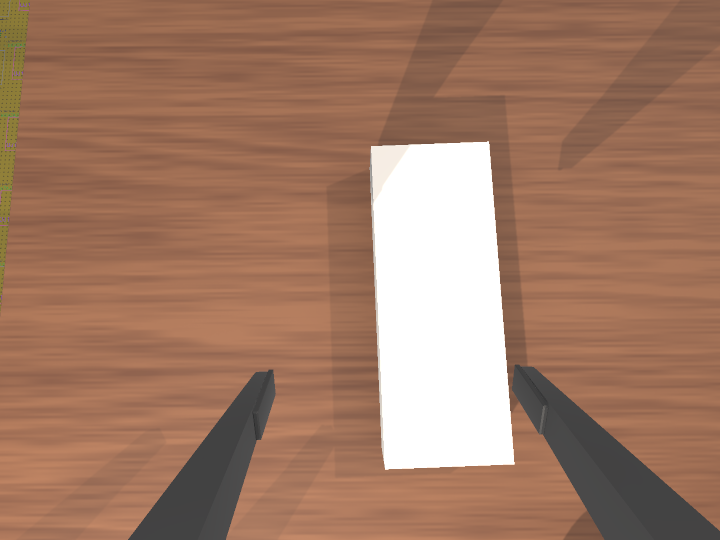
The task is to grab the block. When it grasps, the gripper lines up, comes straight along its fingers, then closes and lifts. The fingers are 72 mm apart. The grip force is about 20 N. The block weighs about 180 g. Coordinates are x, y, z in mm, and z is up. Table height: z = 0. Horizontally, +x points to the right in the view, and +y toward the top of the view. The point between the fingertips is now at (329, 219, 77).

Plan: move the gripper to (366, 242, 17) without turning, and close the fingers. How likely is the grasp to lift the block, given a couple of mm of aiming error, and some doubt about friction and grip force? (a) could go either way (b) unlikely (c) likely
b

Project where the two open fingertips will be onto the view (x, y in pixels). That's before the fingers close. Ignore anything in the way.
(384, 308) and (541, 305)

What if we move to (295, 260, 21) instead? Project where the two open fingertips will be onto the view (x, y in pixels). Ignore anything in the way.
(229, 268) and (388, 265)

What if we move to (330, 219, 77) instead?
(277, 381) and (516, 376)

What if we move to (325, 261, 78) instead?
(265, 243) and (497, 238)
